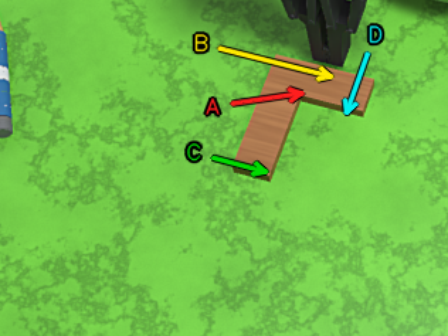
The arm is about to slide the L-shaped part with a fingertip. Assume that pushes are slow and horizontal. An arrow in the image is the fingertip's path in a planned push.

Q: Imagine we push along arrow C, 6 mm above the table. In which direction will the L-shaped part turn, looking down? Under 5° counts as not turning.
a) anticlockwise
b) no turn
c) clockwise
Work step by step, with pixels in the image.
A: The push goes from [213, 157] to [265, 171].
In the image, it goes mostly right.
The center of mass is at [294, 108].
The push's line passes below the center of mass.
Pushing right, below the center of mass, turns it counterclockwise.
Answer: a
